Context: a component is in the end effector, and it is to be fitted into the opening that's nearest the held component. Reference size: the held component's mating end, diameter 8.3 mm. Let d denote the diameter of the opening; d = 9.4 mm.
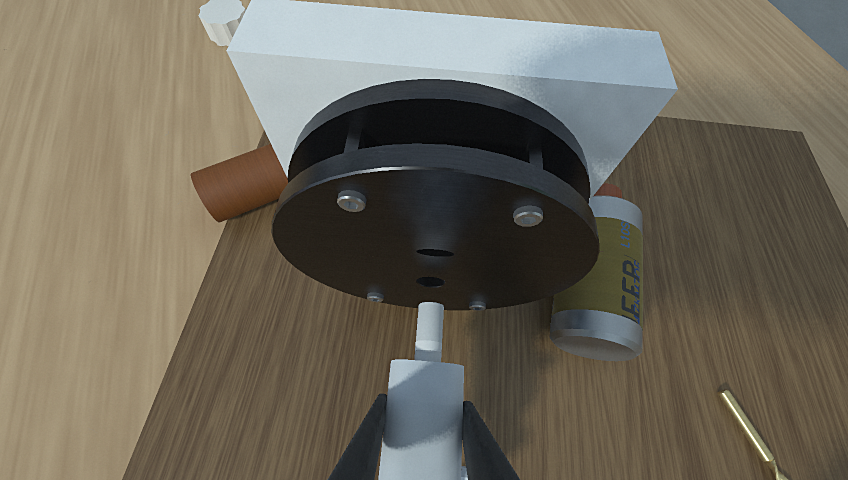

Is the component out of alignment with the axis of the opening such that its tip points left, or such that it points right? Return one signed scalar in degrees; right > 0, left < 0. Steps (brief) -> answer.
Tip at [431, 305]
30 mm back along its center line: [424, 405]
If it were straight, that would be at [424, 404]
The difference has a component of 0.2 px right
At about 3.42 px/mm, that's 0.2 / 3.42 = 0.1 mm
Its back end leans asin(0.1 / 30) = 0° that way
=> 0
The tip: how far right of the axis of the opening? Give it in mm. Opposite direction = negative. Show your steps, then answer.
Tip at [431, 305], opening at [430, 282]
Gap along the axis ≈ 7.4 mm
Pushed straight in, it lands at [432, 284]
Its miss has a component of 2.2 px right
Scale that way ≈ 2.98 px/mm
Offset = 2.2 / 2.98 = 0.7 mm
=> 0.7
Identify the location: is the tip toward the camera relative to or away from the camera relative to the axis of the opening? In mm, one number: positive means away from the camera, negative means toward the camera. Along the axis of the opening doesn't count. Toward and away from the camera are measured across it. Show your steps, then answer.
Tip at [431, 305], opening at [430, 282]
Gap along the axis ≈ 7.4 mm
Pushed straight in, it lands at [432, 284]
Its miss has a component of 1.5 px away from the camera
Scale that way ≈ 1.05 px/mm
Offset = 1.5 / 1.05 = 1.4 mm
=> 1.4
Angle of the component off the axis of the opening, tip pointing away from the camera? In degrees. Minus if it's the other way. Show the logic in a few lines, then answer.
If it were straight, the component would be seen about 73° from end-on
It's seen about 75° from end-on
Its back end leans 75 - 73 = 2° away from the camera, so its tip points toward the camera
=> -2
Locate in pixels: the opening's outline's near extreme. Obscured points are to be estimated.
[431, 277]
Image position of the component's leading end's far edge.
[431, 308]
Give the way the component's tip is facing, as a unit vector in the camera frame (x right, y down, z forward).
[0.07, -0.90, 0.42]
